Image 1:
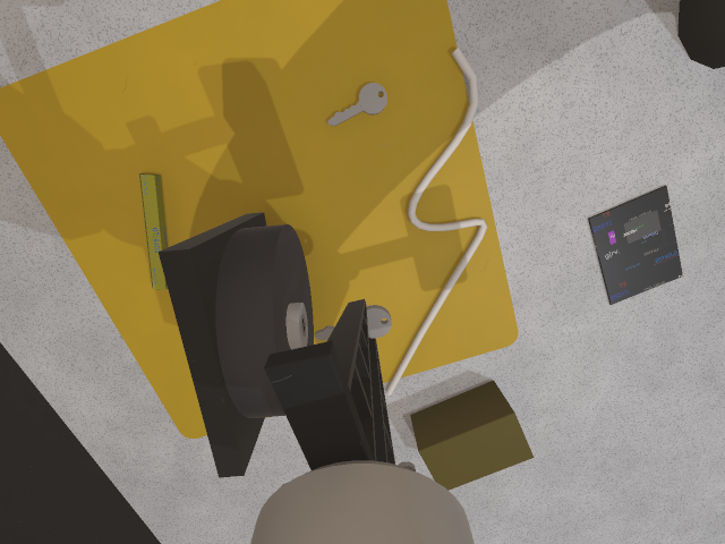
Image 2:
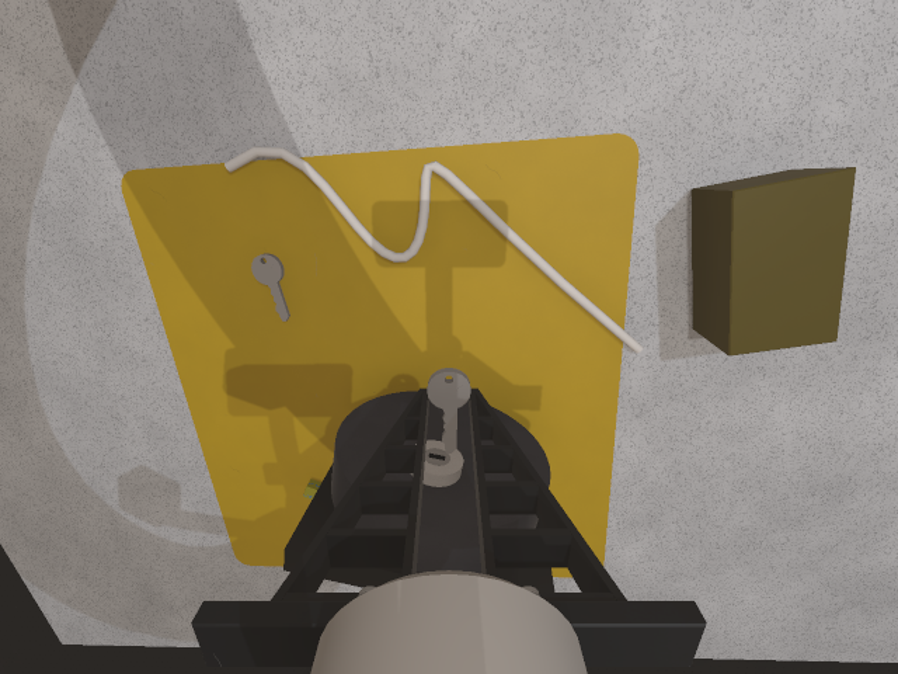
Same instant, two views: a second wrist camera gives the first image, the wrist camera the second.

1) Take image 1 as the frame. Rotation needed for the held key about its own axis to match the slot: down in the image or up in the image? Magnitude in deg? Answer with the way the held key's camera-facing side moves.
Unclear from this view: somewhere between 23 degrees up and 8 degrees down. I'd look again from closer, or from another side.

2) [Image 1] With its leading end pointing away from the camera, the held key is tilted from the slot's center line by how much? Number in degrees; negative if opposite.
7

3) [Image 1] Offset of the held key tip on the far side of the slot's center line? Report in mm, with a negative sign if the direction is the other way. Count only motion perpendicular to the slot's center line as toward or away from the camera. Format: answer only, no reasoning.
-0.3

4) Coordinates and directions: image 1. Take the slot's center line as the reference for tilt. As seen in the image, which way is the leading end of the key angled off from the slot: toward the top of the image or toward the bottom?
bottom

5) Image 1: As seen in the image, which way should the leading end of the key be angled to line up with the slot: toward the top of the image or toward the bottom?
top

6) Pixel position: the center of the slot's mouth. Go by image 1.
(303, 325)

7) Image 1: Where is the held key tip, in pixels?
(315, 334)

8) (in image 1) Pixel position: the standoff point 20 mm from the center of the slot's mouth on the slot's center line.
(338, 322)

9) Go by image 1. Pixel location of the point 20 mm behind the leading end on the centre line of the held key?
(348, 327)

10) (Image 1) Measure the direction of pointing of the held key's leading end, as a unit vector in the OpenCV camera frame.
[-0.97, 0.23, 0.10]

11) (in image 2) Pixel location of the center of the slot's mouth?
(436, 456)

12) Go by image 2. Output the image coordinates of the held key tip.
(448, 451)

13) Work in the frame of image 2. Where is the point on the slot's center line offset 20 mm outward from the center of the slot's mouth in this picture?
(443, 422)

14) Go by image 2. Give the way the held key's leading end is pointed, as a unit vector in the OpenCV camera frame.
[0.00, 0.92, 0.39]

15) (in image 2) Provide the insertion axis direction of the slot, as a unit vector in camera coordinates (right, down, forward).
[-0.17, 0.92, 0.36]

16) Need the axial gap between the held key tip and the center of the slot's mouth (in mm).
6.5

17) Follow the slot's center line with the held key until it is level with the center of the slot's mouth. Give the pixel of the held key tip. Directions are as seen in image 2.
(446, 462)

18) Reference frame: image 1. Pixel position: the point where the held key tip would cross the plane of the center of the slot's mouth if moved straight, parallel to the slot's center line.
(304, 335)

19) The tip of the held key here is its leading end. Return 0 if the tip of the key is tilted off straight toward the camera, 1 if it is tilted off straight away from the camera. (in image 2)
1

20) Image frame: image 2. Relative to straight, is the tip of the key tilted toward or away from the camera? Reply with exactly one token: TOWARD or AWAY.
AWAY
